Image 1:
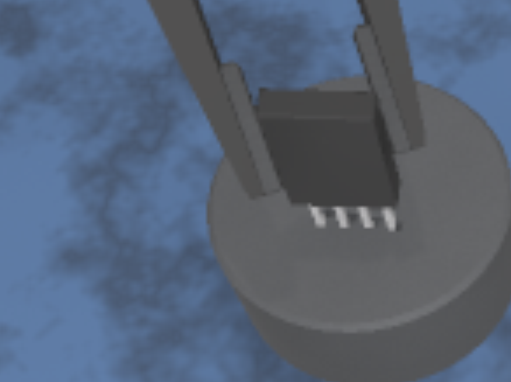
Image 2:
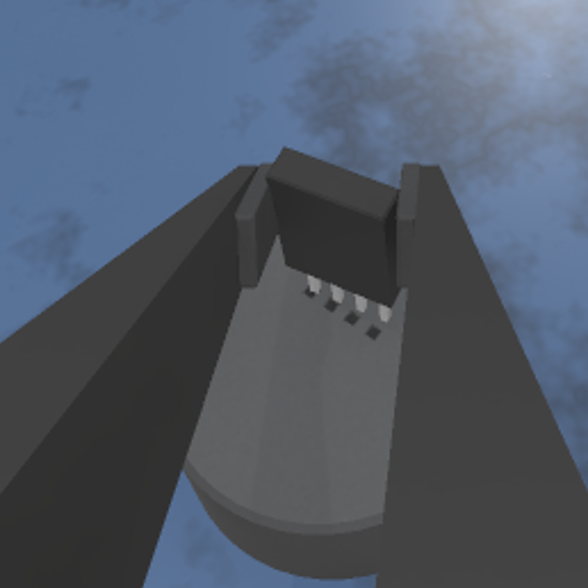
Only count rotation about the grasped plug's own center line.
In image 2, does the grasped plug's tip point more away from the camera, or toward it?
Away
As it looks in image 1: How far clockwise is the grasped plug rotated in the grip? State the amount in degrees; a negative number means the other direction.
23
